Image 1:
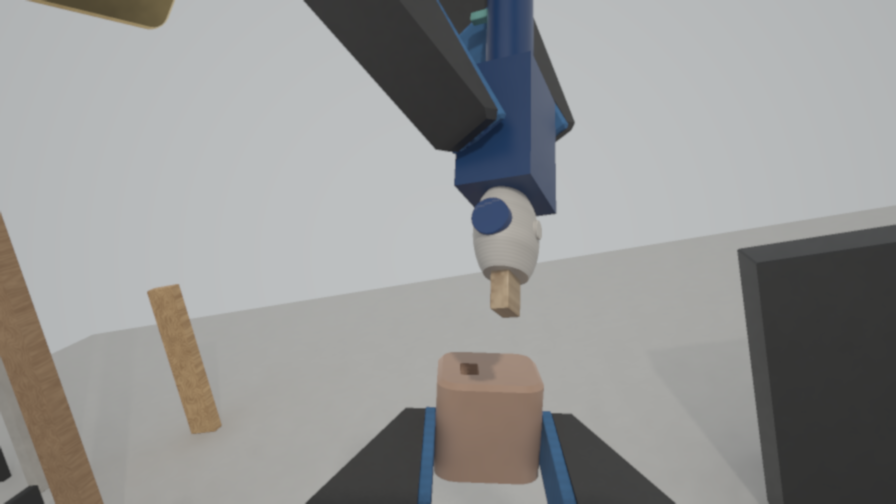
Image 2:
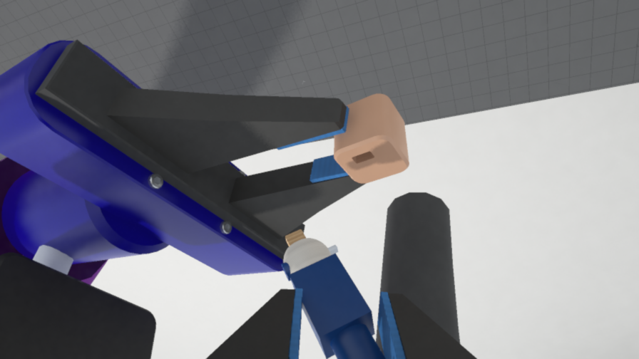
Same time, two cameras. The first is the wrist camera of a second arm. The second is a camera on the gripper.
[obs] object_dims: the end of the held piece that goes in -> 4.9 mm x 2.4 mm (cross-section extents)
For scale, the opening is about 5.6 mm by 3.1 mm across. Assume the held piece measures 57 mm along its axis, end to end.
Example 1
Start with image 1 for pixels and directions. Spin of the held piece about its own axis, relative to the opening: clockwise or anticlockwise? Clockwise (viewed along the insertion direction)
clockwise
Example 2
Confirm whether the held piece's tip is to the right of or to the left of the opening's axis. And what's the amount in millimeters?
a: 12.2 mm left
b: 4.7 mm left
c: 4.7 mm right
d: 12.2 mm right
c
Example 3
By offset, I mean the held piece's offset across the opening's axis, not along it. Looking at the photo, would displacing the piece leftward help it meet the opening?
Yes
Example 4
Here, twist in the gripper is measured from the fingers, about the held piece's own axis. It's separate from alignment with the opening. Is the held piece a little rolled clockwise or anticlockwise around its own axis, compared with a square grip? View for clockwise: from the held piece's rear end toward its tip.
anticlockwise
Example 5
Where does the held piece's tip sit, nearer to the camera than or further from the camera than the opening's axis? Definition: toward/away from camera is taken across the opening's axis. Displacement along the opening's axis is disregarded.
nearer
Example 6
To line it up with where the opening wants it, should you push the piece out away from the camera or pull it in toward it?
Push out
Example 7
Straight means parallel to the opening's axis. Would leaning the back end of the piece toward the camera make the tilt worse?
No
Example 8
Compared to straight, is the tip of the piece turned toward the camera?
Yes
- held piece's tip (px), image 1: (505, 312)
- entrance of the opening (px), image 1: (469, 368)
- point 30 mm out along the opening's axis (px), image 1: (477, 186)
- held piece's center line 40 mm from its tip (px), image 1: (509, 47)
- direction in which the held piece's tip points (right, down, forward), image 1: [-0.05, 0.94, -0.34]
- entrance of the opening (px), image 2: (363, 157)
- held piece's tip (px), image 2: (293, 235)
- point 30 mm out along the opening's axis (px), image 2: (367, 260)
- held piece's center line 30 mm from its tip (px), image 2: (341, 323)
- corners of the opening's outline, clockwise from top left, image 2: (351, 157), (370, 150), (375, 157), (356, 163)
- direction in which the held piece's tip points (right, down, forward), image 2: [-0.40, -0.57, 0.72]
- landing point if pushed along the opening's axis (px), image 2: (297, 188)
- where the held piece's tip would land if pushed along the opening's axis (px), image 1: (499, 433)
